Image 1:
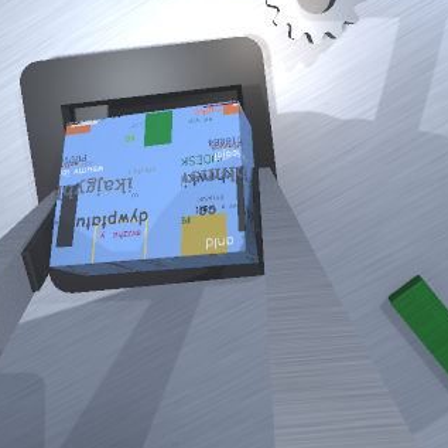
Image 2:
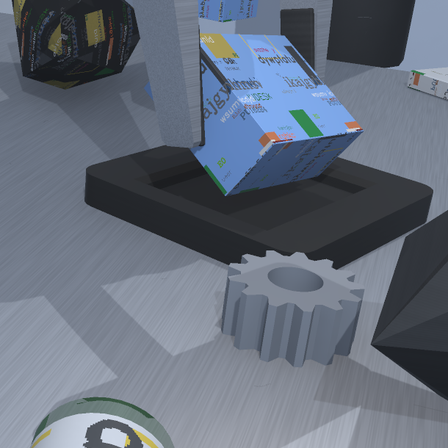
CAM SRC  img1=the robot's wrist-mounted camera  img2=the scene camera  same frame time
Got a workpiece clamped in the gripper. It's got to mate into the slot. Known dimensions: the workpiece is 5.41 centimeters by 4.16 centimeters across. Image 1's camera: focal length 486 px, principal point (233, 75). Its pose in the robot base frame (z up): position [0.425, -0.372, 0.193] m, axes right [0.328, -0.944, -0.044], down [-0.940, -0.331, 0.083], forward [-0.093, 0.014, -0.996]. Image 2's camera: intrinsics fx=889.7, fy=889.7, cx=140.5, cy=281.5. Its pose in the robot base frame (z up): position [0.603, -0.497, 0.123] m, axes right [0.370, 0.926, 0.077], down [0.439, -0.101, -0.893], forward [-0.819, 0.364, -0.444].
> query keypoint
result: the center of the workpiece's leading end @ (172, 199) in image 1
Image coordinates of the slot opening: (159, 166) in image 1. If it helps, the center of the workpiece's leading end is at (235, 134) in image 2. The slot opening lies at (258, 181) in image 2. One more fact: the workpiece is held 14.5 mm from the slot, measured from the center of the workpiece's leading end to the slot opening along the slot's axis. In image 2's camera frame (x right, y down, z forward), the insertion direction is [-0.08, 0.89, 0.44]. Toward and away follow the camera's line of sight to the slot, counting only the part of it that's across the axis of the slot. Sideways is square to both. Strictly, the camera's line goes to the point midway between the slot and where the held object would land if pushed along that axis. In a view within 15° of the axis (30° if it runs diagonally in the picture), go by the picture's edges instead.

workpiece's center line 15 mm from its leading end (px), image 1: (155, 186)
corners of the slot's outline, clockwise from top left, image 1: (66, 110), (236, 90), (252, 223), (86, 240)
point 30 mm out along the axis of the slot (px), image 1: (139, 195)
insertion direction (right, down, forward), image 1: [0.04, -0.08, 1.00]
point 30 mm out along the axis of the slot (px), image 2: (272, 88)
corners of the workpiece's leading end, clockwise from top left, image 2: (143, 88), (243, 83), (317, 176), (225, 196)
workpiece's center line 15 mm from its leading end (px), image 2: (265, 100)
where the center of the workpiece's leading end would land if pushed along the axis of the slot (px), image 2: (229, 178)
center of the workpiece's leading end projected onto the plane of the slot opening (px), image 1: (179, 185)
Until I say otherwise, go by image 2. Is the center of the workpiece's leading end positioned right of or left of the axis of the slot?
left
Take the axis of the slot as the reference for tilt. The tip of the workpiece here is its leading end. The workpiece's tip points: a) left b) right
a
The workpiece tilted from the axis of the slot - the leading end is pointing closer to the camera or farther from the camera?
farther
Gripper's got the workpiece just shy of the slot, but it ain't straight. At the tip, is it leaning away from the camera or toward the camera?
Away
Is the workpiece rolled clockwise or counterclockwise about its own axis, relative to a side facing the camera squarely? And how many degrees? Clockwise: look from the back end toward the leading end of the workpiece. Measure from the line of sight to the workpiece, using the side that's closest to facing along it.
21° clockwise
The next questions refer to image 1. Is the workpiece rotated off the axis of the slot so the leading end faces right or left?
right
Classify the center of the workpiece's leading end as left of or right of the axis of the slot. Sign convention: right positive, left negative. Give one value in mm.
9.1
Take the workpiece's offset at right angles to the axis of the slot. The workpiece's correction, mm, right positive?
-9.1 mm
